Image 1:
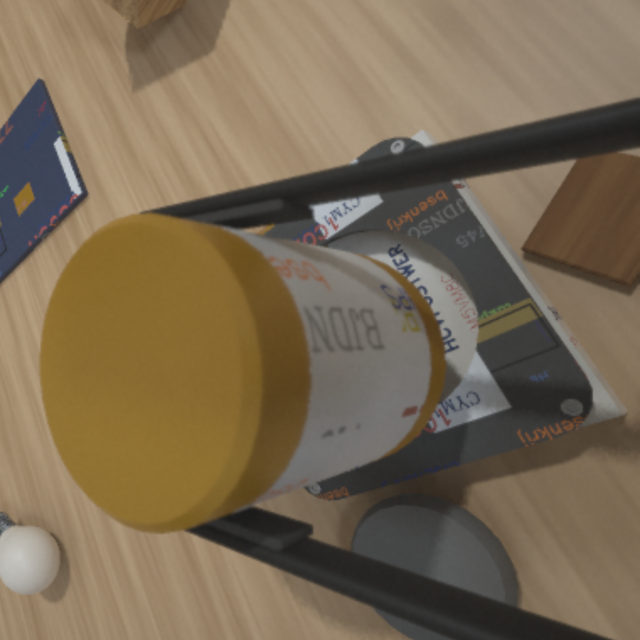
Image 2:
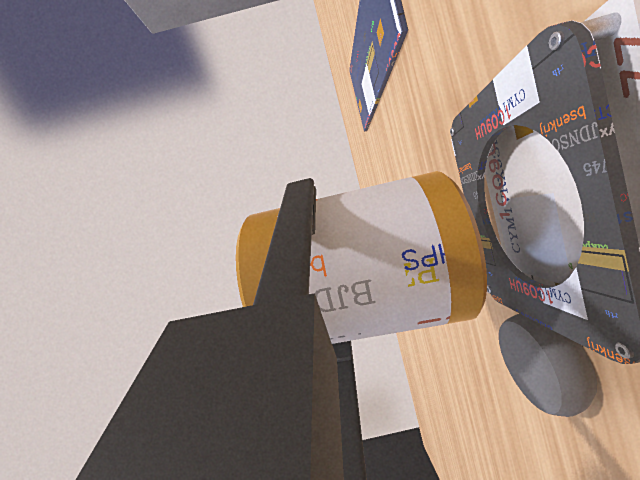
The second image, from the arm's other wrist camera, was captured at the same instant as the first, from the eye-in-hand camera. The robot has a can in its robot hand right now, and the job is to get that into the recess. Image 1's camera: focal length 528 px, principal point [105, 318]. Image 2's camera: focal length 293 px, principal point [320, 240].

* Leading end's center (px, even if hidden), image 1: [330, 356]
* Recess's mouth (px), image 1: [362, 326]
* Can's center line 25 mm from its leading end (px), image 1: [280, 360]
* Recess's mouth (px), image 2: [516, 208]
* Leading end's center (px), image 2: [453, 243]
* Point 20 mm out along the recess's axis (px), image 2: [462, 221]
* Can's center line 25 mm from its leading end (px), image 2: [389, 256]
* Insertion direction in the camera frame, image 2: [0.97, -0.23, -0.10]
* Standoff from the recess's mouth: 24 mm
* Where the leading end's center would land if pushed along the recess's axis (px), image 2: [517, 228]
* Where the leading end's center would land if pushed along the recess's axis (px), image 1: [366, 353]
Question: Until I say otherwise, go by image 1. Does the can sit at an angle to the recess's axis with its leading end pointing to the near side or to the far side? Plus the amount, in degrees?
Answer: 2.0° to the near side
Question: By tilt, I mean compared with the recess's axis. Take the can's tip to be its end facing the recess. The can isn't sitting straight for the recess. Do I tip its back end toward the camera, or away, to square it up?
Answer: Toward
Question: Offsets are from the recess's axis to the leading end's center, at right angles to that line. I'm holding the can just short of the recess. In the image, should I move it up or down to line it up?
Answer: up
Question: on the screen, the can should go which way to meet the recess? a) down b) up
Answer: b
